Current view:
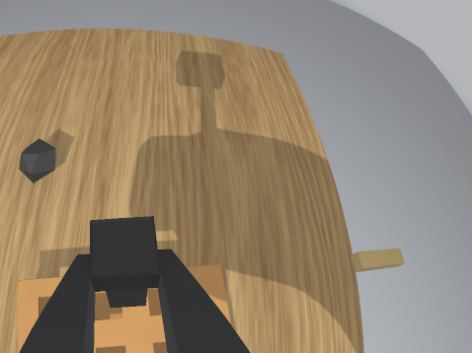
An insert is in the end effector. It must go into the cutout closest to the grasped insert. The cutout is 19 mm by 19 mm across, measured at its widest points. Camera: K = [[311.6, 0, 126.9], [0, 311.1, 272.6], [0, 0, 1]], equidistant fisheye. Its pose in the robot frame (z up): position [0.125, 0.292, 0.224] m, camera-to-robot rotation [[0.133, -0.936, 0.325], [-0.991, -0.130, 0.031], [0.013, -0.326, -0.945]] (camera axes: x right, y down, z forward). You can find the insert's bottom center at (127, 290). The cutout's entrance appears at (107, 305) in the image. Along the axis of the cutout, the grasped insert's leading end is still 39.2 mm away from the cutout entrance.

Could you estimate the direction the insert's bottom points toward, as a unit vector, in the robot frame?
[-0.08, -0.05, -1.00]
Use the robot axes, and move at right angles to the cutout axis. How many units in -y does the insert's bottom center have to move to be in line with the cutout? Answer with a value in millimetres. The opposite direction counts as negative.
-12
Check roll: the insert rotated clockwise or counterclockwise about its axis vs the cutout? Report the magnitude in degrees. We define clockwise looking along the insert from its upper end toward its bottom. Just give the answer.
clockwise, 2°
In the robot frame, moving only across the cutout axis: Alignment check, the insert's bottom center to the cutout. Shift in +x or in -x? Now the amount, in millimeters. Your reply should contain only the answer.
-x, 1 mm
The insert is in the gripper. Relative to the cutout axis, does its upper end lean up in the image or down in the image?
up
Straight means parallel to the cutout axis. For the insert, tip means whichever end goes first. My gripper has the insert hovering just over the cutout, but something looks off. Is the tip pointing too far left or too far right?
Too far right.
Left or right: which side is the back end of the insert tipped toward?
Left
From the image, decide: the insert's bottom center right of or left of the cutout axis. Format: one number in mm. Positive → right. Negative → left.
12
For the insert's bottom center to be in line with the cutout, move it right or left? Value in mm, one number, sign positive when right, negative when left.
-12
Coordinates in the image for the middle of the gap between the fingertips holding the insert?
(124, 260)
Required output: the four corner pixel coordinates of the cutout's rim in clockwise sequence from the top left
(91, 292), (120, 290), (123, 318), (93, 320)
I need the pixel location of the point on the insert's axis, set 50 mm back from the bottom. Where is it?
(123, 244)
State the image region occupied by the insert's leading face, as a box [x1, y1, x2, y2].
[110, 274, 144, 307]
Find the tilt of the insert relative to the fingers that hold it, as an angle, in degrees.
63°
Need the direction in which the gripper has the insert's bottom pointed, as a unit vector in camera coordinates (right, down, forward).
[0.03, 0.40, 0.91]
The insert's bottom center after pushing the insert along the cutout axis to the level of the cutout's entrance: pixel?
(126, 307)
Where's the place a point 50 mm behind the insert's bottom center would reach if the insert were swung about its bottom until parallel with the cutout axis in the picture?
(128, 254)
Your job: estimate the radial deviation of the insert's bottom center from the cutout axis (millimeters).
12 mm
